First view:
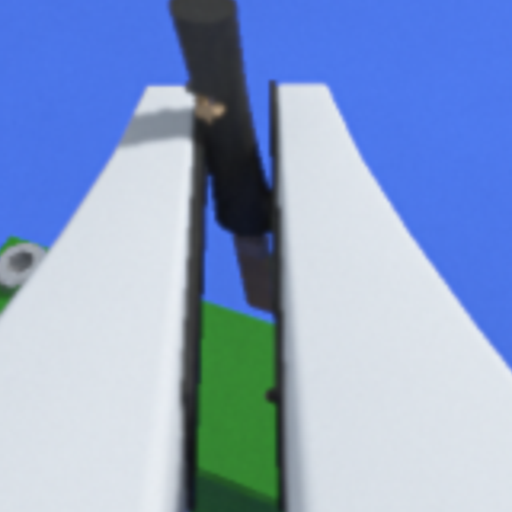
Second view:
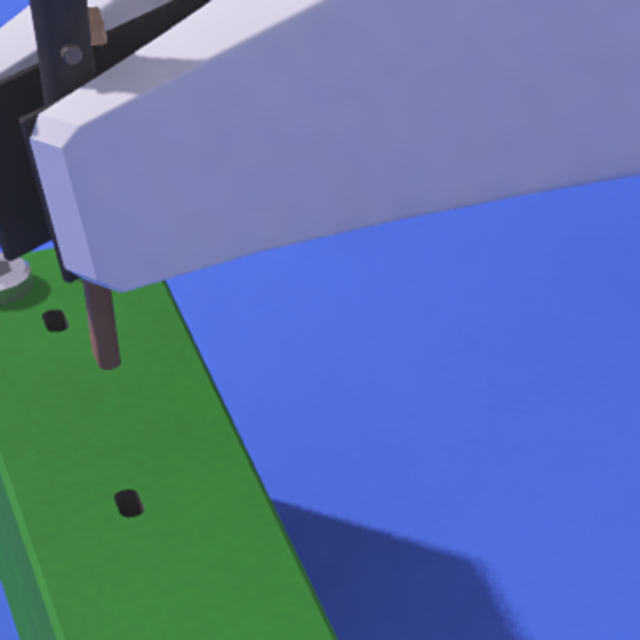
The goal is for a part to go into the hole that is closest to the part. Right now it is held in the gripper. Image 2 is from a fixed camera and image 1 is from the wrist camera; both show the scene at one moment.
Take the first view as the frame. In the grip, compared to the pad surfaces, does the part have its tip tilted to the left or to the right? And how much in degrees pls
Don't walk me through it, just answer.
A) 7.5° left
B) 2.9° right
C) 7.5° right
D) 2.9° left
C

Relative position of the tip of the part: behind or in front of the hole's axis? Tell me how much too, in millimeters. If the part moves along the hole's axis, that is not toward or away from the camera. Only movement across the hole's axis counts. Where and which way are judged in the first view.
0.0 mm

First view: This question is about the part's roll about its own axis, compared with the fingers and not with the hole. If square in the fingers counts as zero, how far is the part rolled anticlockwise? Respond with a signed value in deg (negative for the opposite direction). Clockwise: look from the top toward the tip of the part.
-27.7
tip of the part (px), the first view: x=263, y=303
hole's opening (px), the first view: x=282, y=398
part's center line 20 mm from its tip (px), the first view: x=231, y=149
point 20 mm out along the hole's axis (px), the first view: x=254, y=256
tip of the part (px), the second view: x=106, y=357
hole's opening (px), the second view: x=128, y=503
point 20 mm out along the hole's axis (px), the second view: x=95, y=284
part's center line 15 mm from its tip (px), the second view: x=82, y=181
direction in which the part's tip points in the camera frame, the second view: [-0.04, 0.82, 0.57]
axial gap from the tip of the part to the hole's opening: 13.6 mm
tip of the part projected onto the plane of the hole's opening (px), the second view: x=128, y=503
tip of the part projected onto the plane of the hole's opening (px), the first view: x=282, y=398
